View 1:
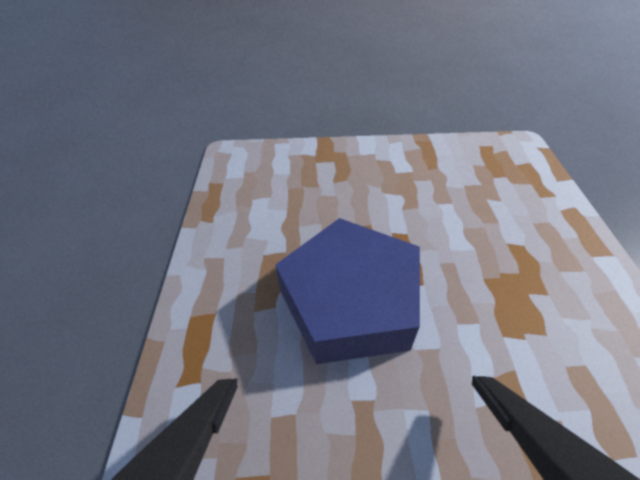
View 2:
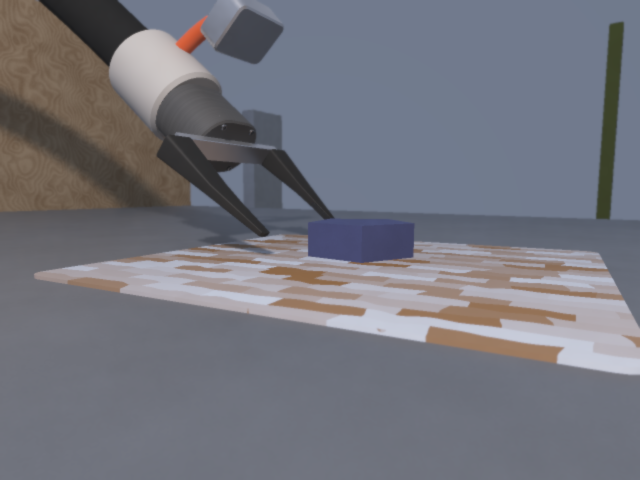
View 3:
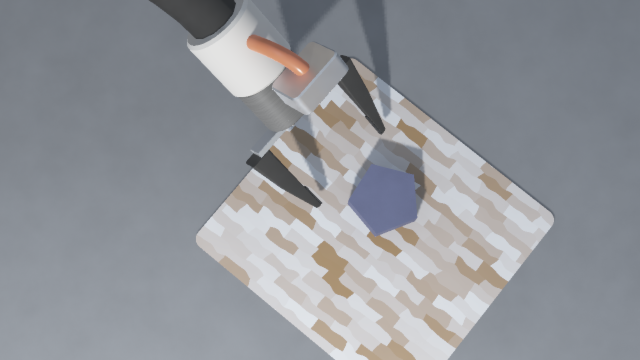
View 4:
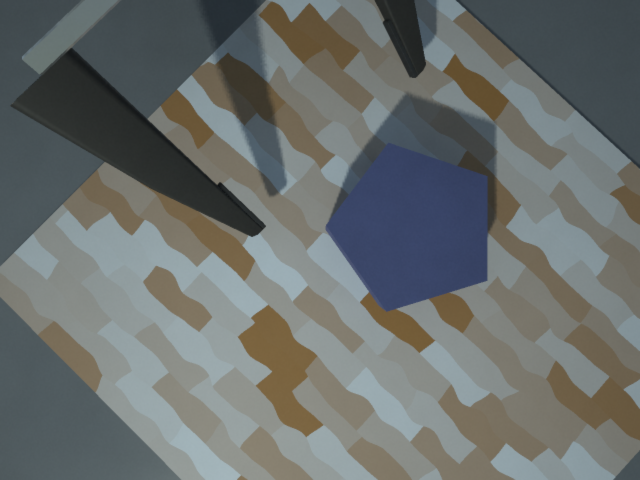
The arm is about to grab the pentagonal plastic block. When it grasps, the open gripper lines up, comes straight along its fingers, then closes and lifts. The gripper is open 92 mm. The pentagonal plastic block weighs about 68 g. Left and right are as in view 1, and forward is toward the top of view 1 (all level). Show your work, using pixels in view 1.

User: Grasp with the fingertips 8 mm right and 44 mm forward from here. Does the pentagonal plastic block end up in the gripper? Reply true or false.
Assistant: Open fingertips: (268, 289) and (463, 286)
Their height above the table: 15 mm
Way in: clear.
The fingers overlap it by 15 mm from their tips.
Width at the pads: 62 mm
Once gripped, the pads press on it about 20° from head-on.
Weight: about 68 g
Center of mass: (352, 288)
The pads can hold that.
Answer: true
